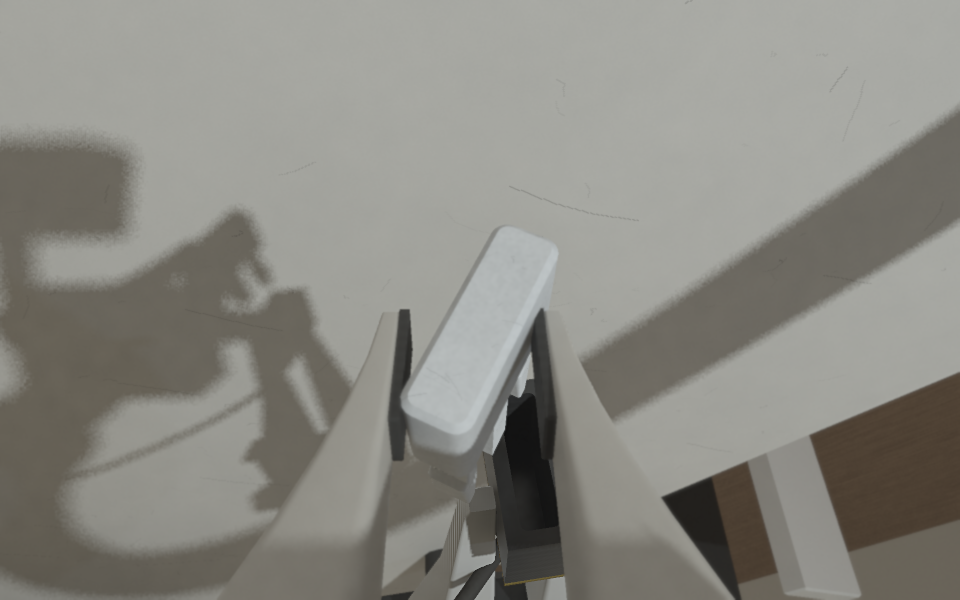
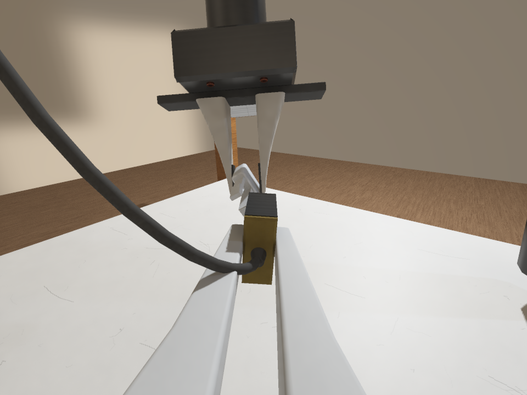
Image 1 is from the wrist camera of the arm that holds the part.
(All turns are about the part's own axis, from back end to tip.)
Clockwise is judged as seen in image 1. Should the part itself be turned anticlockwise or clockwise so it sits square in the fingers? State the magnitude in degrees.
anticlockwise, 26°
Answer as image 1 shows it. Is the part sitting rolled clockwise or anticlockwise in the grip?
clockwise
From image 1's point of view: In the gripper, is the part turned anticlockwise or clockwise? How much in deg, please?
clockwise, 26°
